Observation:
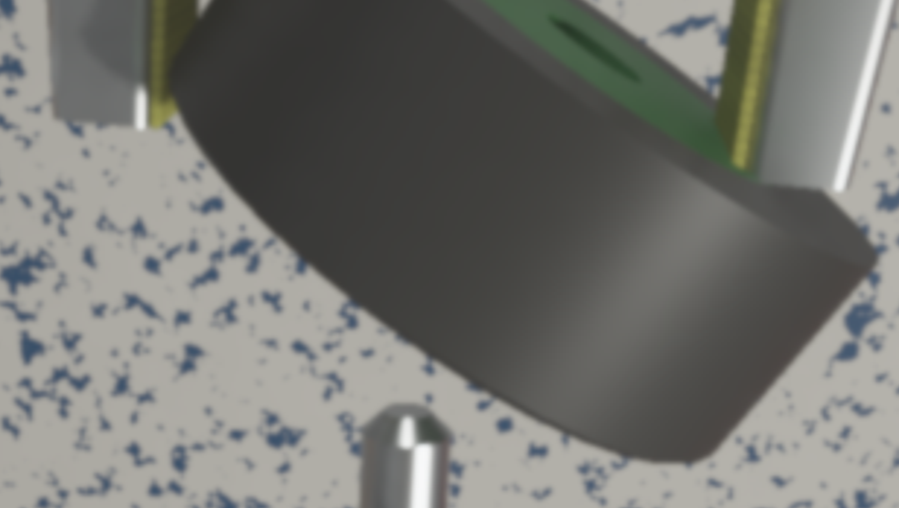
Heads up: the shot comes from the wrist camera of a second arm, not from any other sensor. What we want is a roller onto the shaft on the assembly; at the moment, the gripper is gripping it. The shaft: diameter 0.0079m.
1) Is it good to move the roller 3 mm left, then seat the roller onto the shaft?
No. Tilt the roller's rear end 32° left and 3° away from the camera, pivoting on its leading end. Then make that move, and guide it straight on.
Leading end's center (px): (445, 250)
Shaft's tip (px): (407, 410)
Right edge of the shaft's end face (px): (431, 411)
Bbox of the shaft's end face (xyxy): [383, 402, 431, 418]
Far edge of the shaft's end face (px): (408, 402)
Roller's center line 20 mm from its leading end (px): (593, 48)
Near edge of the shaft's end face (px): (406, 418)
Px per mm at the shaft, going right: 11.6
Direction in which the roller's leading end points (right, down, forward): [-0.54, 0.74, 0.40]
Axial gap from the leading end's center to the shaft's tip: 14 mm
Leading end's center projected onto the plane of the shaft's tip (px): (436, 412)
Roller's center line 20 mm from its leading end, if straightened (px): (459, 3)
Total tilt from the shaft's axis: 32°
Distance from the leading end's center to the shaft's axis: 3 mm
